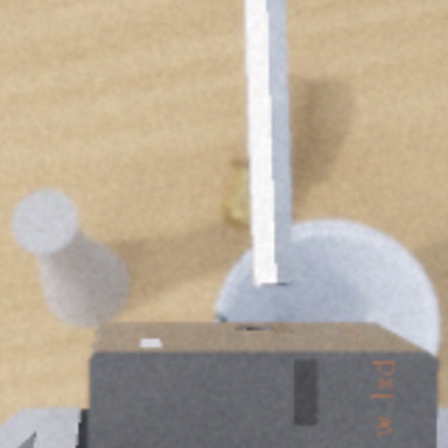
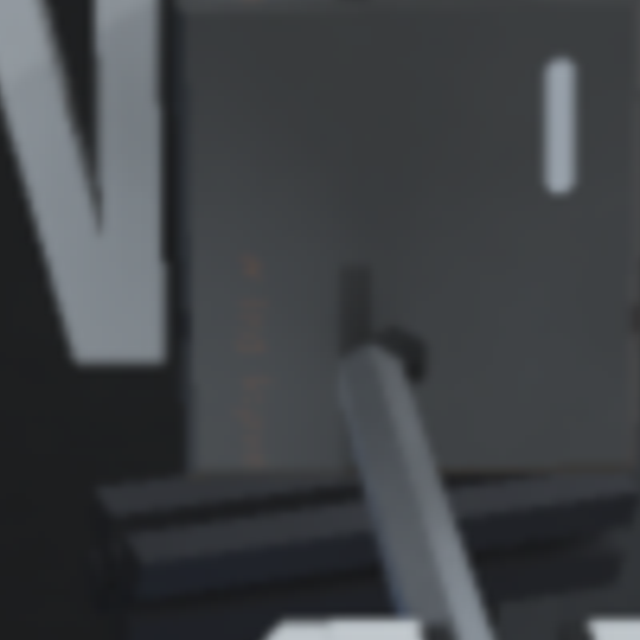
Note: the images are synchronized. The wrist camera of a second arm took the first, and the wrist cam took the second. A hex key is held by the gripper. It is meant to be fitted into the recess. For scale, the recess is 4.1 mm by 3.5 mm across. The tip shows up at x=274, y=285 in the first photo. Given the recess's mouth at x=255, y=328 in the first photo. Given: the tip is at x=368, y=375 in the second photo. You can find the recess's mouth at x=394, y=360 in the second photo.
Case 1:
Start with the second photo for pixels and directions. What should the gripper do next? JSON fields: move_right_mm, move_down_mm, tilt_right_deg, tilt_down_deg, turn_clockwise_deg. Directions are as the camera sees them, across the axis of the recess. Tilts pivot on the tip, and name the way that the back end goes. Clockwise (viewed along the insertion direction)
{"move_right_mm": 1.5, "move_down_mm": 0.0, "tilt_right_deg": -3, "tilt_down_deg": -2, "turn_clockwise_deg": -1}
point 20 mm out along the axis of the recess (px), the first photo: x=258, y=85
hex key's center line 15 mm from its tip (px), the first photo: x=267, y=103
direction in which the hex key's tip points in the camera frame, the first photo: [0.04, 0.99, 0.11]
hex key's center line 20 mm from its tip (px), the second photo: x=400, y=481
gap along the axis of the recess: 3.6 mm
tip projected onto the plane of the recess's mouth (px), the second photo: x=366, y=360
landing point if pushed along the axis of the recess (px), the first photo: x=273, y=328
